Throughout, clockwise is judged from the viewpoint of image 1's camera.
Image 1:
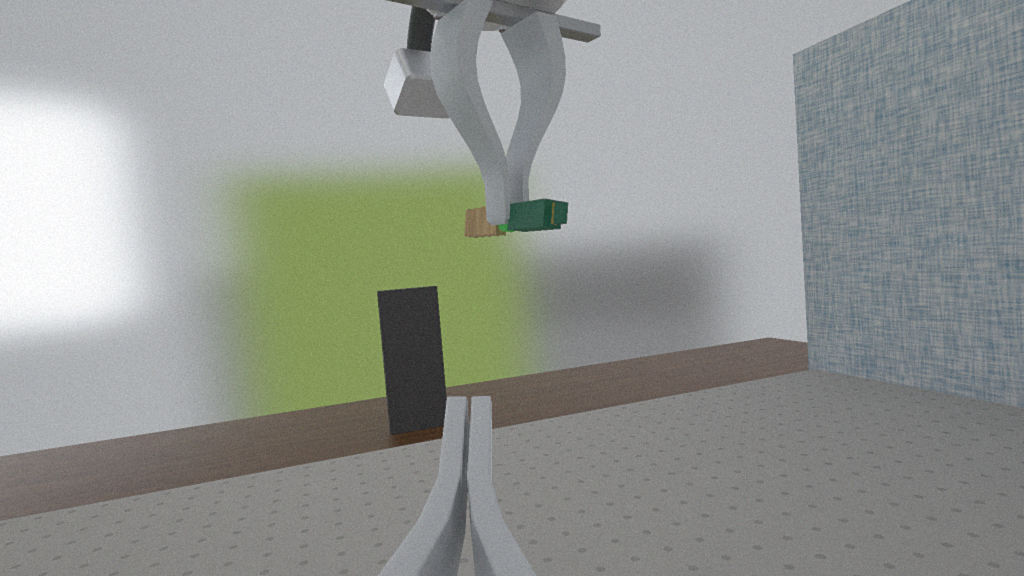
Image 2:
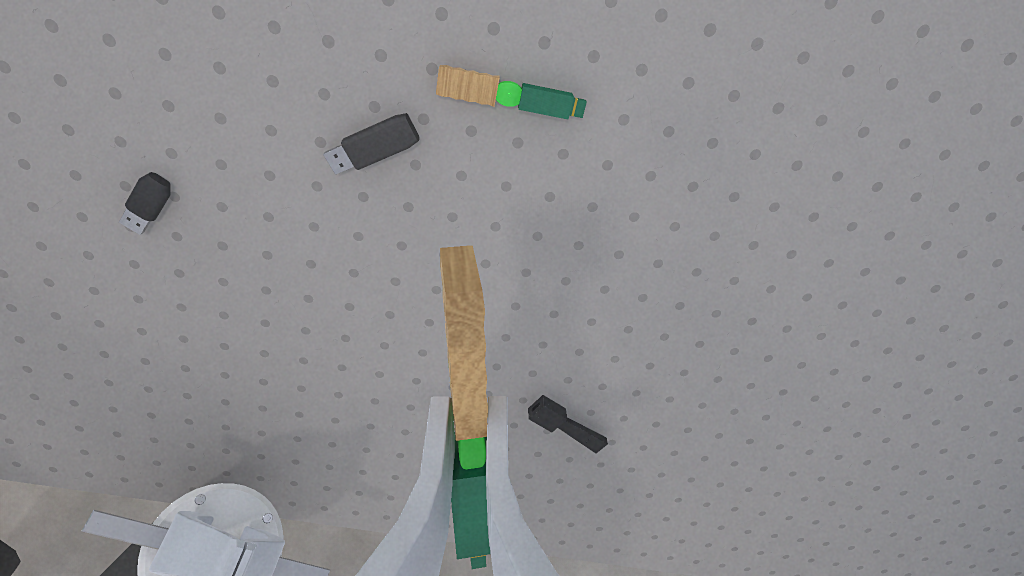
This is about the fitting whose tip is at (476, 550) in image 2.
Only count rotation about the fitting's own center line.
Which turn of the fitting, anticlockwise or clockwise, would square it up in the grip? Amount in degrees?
9° anticlockwise
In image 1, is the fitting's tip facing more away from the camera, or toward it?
Toward
